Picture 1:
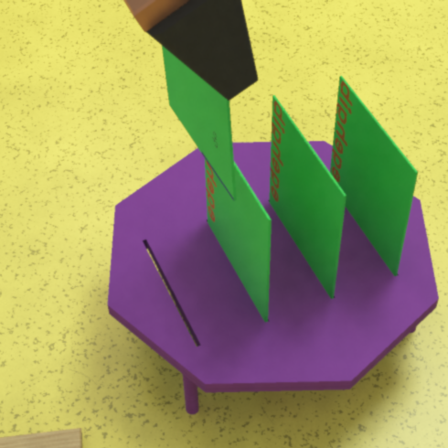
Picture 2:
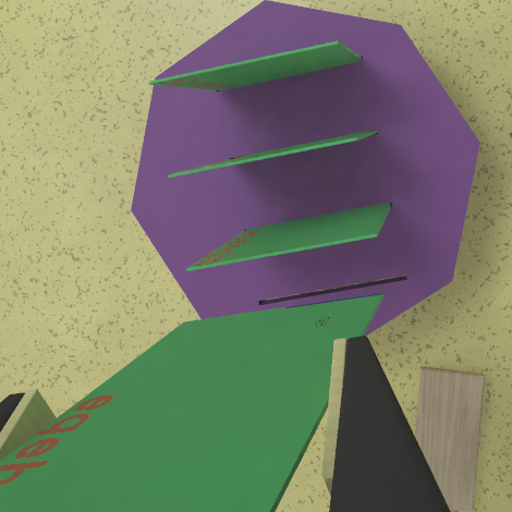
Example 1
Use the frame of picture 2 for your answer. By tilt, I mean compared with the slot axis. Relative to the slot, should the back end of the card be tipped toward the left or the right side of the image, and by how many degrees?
Toward the right side, 5.0 degrees

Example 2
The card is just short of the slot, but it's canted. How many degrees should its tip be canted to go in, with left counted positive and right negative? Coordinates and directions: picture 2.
+5.0°

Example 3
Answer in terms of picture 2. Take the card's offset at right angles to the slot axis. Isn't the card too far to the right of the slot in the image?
No

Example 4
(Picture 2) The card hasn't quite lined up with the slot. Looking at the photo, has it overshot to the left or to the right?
It has overshot to the left.

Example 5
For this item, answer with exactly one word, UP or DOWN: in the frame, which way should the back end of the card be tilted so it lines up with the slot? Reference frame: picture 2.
UP

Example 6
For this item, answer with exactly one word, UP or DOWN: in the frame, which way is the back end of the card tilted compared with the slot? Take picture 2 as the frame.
DOWN

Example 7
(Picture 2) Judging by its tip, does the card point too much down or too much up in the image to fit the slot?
up

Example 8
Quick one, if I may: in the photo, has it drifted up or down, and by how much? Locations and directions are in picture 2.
Up, 14 mm

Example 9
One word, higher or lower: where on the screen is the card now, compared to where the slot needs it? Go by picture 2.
higher

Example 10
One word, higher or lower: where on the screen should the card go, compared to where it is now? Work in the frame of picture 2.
lower
